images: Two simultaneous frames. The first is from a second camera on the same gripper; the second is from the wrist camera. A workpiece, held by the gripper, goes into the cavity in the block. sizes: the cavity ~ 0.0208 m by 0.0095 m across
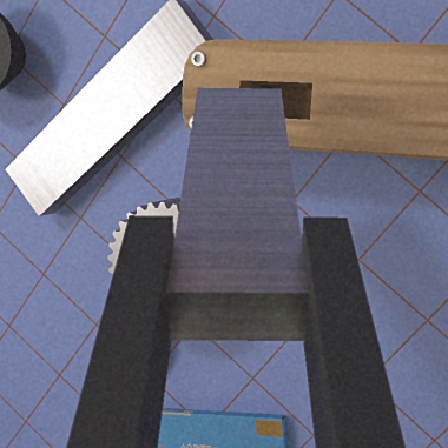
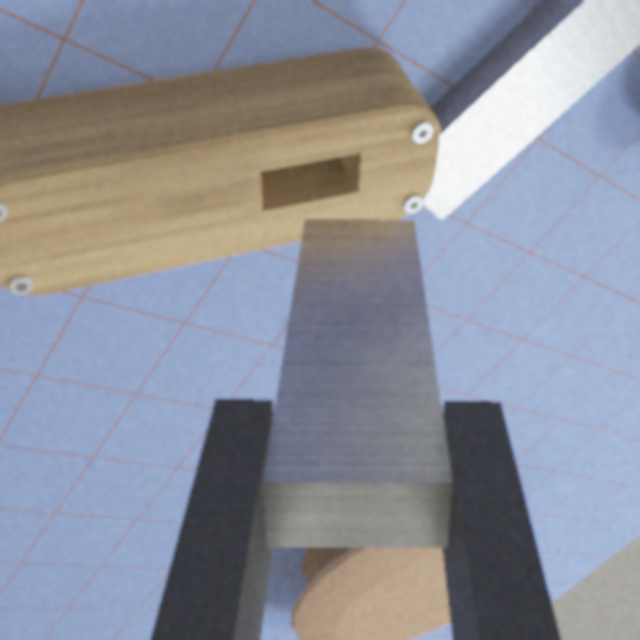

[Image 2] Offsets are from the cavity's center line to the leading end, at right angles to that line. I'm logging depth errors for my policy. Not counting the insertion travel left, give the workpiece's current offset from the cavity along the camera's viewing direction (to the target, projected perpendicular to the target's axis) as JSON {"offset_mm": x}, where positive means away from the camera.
{"offset_mm": -1.6}
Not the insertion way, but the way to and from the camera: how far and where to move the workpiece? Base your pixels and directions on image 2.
1.6 mm farther from the camera
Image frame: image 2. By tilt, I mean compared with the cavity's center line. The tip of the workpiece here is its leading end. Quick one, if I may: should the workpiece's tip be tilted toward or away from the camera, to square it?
Toward
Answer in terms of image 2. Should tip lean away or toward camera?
toward
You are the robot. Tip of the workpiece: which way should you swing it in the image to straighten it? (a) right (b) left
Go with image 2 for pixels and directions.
b
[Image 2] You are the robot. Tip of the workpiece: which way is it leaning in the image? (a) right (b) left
a
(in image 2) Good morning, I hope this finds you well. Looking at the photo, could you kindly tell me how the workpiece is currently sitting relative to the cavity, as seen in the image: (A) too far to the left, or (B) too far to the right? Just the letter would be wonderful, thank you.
B
